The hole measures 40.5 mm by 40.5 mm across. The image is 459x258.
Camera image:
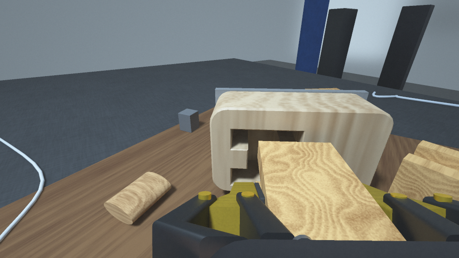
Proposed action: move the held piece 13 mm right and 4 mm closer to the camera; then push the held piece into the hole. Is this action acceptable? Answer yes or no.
No. That move goes the wrong way. Shift the held piece 13 mm left and 4 mm closer to the camera. Then guide it straight in.
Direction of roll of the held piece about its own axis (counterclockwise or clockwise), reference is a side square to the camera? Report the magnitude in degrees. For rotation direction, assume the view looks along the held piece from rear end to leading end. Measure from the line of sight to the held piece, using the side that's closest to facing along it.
Clockwise, 22°
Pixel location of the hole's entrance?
[264, 160]
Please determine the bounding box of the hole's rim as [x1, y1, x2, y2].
[231, 129, 302, 187]
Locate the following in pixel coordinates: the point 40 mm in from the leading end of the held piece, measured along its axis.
[310, 233]
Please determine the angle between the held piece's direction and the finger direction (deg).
25°
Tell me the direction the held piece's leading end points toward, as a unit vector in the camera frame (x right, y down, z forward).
[0.05, -0.44, 0.90]
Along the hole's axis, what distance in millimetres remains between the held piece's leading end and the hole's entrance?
8 mm
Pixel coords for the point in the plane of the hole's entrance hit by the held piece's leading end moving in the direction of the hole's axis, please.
[287, 162]
